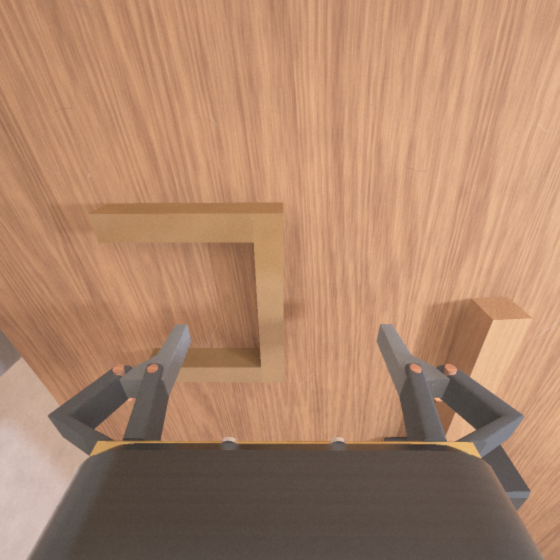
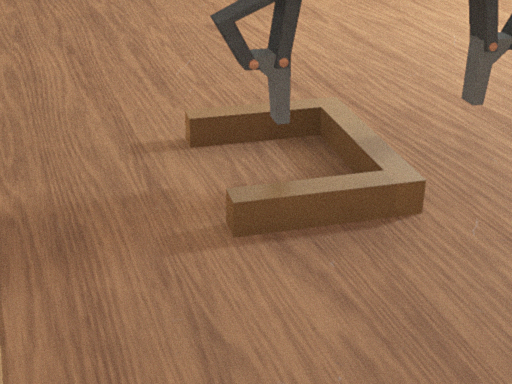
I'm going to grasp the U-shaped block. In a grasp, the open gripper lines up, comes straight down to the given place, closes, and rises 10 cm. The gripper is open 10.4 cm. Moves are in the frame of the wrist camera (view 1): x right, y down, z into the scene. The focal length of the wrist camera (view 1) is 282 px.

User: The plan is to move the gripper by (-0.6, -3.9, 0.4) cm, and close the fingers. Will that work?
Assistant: Yes.
